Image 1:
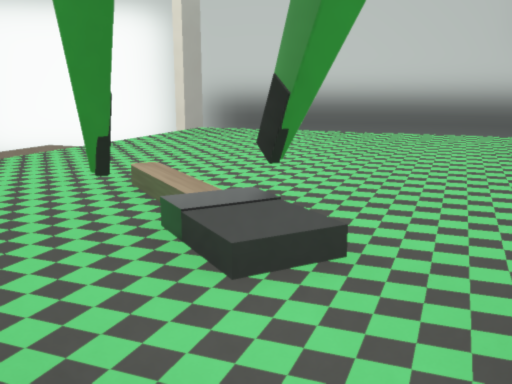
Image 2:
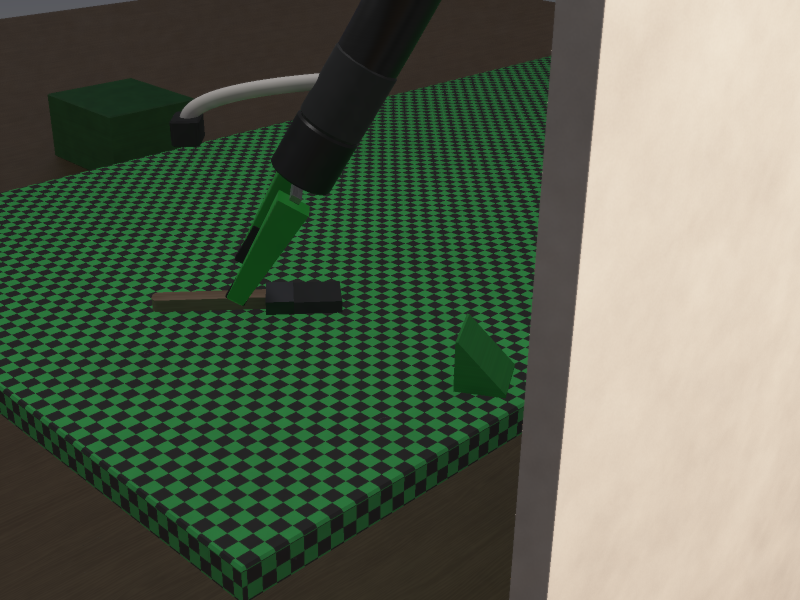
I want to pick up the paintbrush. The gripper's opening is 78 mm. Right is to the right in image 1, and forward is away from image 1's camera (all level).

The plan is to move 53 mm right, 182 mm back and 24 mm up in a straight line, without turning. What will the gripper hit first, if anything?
Nothing
